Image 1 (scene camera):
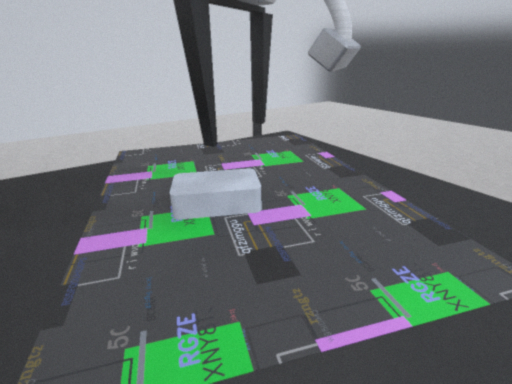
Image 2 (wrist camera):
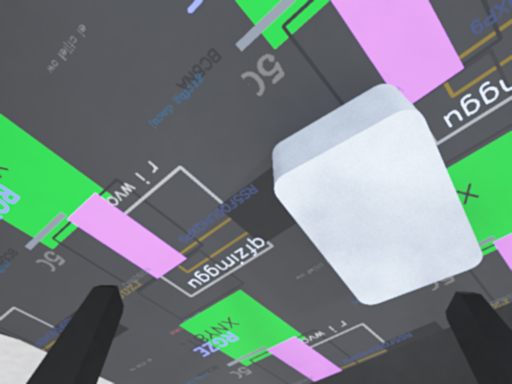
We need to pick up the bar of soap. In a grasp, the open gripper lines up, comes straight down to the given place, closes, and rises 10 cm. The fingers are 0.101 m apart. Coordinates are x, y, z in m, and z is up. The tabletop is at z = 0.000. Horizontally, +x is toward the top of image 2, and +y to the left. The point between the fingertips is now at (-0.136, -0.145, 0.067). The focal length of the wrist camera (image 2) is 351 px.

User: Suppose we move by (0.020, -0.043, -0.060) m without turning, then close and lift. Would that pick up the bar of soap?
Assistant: Yes

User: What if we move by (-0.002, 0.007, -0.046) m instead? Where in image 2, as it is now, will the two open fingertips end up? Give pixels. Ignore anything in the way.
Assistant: (139, 208) and (382, 212)

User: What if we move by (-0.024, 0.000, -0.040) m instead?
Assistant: (162, 255) and (392, 260)

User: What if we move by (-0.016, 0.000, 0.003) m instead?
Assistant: (129, 335) and (438, 340)

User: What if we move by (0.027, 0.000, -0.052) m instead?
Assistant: (149, 139) and (412, 145)
